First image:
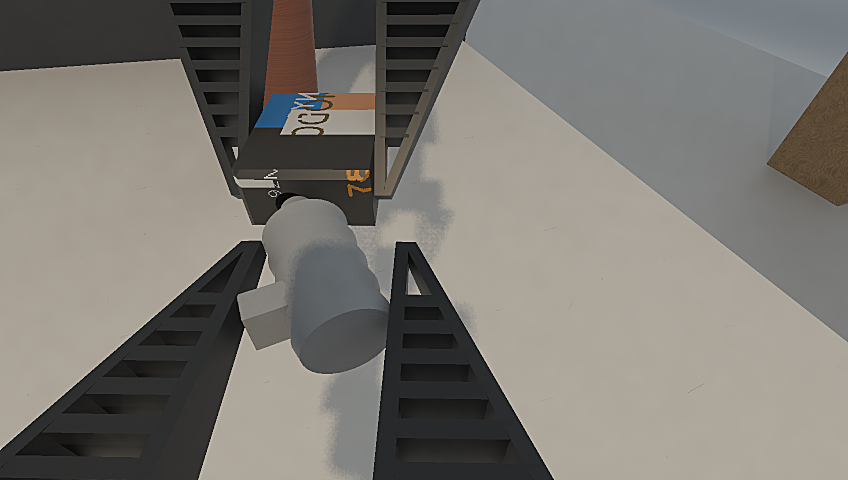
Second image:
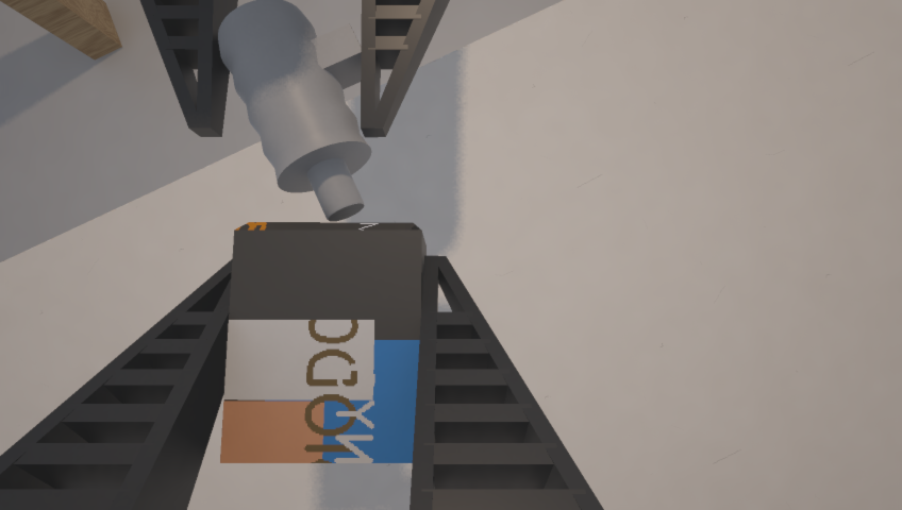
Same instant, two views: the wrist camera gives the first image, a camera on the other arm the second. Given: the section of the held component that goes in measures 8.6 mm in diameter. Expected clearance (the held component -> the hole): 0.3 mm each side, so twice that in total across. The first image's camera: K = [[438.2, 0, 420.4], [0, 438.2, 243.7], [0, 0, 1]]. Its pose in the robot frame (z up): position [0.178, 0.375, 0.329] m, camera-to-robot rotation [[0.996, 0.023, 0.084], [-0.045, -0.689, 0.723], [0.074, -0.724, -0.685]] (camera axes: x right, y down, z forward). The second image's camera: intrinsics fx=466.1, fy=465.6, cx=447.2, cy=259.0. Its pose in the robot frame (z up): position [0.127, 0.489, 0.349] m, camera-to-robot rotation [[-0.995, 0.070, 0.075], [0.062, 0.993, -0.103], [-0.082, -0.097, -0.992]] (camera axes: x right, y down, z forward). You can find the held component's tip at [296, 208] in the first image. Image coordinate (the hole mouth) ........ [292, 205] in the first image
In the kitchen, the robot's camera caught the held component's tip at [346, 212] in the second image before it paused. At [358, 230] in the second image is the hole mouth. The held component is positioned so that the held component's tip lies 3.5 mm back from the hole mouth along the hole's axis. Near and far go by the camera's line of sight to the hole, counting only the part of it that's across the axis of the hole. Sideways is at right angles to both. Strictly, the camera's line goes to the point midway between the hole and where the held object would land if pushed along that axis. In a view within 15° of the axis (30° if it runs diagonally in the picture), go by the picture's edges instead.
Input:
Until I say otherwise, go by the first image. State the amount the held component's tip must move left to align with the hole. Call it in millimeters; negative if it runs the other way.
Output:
+1.3
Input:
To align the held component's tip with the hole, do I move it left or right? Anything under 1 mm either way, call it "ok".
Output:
left
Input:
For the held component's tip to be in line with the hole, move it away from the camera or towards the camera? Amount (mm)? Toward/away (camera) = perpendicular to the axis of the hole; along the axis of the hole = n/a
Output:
2.7 mm away
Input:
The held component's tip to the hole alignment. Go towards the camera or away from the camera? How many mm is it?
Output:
2.7 mm away
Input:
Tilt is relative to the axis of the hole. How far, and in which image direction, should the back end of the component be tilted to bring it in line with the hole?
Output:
23° to the left
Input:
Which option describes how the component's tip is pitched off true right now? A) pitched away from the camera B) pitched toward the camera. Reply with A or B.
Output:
A
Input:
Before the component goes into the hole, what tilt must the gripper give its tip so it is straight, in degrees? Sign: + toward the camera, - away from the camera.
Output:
+12°
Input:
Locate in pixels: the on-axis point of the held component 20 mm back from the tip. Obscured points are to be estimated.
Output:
[315, 258]
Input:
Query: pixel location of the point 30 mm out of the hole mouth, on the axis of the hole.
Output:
[262, 291]
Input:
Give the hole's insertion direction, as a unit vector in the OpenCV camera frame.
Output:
[0.02, -0.71, 0.71]
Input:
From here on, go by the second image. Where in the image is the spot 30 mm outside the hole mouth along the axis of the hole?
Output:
[361, 99]
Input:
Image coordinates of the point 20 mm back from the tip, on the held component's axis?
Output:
[309, 131]
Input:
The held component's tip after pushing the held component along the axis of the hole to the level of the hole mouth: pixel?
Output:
[345, 229]
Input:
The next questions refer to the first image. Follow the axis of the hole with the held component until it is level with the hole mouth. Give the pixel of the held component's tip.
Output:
[299, 200]
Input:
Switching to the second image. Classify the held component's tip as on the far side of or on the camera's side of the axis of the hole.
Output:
camera's side
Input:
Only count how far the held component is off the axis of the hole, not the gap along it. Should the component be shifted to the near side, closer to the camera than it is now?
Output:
No
